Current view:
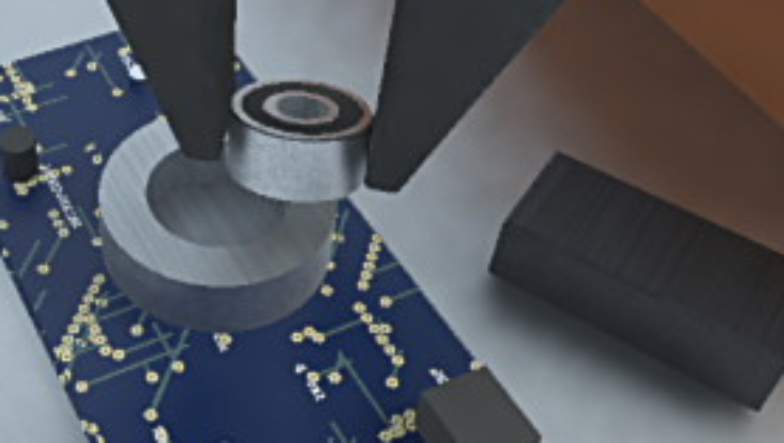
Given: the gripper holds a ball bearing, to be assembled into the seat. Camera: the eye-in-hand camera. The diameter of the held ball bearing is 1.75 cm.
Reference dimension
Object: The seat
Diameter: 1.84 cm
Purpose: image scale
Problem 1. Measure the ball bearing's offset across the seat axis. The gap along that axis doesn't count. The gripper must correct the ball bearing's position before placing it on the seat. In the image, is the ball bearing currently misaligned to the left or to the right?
To the right
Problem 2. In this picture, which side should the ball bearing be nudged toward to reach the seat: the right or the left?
It should be nudged toward the left.
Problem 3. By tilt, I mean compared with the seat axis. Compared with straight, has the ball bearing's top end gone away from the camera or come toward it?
Away
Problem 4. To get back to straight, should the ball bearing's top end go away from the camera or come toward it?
Toward
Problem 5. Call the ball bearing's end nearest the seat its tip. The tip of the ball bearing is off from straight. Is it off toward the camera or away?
toward
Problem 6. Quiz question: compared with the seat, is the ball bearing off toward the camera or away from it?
Away from it
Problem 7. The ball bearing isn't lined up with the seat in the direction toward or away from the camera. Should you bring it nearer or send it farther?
Nearer
